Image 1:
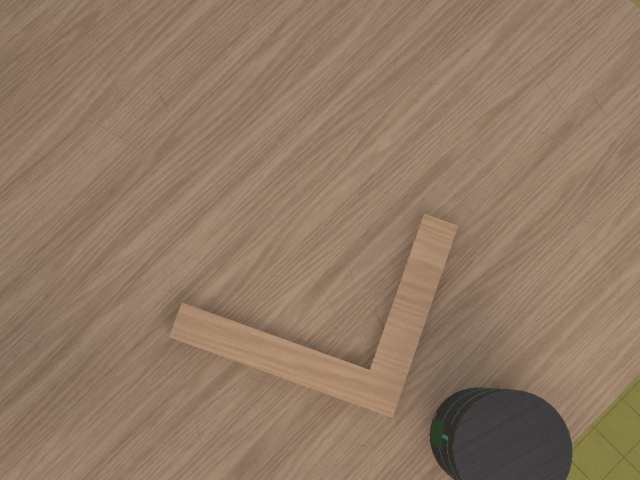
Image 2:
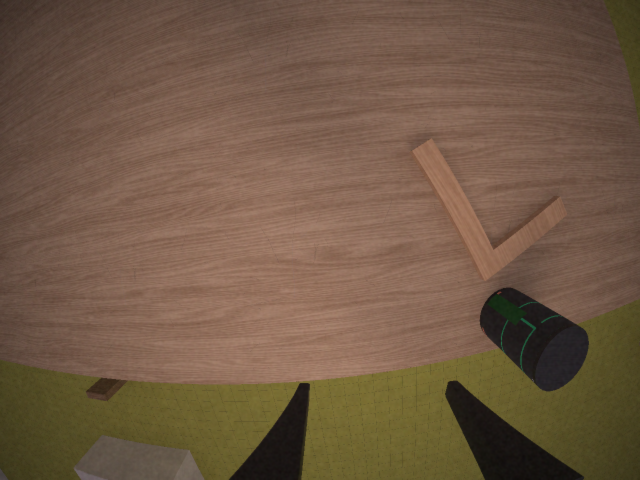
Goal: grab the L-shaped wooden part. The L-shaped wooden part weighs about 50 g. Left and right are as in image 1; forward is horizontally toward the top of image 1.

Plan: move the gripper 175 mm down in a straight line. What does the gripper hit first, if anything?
Nothing
